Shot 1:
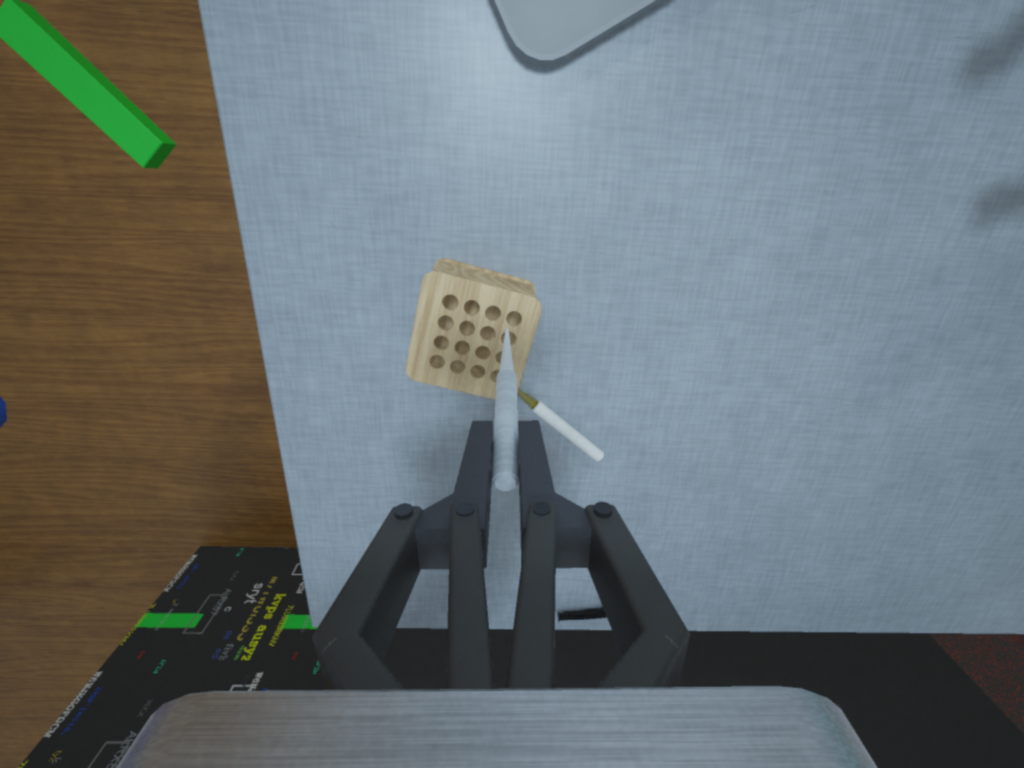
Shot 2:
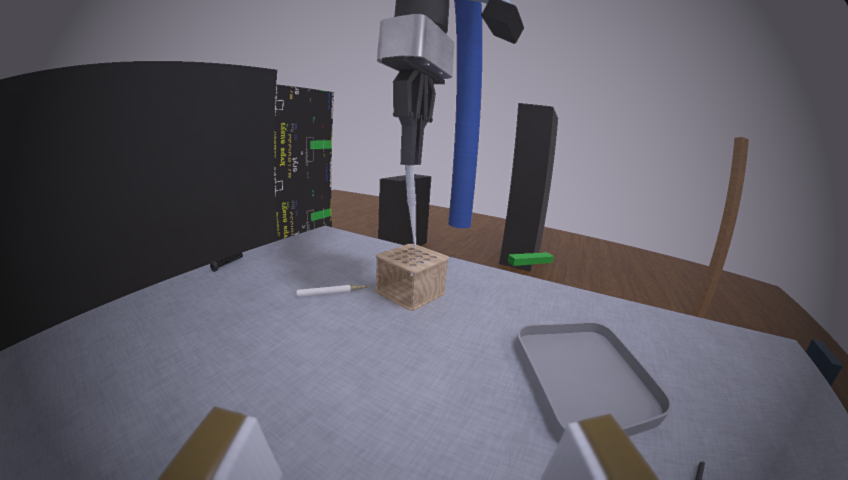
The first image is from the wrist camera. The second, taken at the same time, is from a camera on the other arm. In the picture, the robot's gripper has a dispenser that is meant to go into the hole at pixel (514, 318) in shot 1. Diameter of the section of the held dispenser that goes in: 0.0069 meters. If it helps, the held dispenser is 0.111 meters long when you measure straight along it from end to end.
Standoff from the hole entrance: 19.1 mm
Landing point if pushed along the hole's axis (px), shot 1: (506, 319)
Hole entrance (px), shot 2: (412, 265)
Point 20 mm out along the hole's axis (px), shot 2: (413, 248)
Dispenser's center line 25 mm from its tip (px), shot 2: (413, 225)
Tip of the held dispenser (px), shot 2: (415, 247)
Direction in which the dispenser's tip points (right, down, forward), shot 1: [-0.01, -0.54, 0.84]
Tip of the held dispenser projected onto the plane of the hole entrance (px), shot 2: (414, 263)
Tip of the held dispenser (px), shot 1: (507, 329)
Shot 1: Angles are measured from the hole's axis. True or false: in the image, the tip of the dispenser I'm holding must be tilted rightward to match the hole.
False
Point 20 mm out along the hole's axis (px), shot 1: (515, 329)
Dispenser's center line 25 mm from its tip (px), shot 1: (506, 352)
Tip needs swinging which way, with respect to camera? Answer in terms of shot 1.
Away from the camera.
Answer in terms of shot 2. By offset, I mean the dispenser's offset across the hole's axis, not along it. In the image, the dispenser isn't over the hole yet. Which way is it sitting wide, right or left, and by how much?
Right, 1.5 mm
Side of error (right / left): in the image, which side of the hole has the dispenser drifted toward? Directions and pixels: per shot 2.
Right
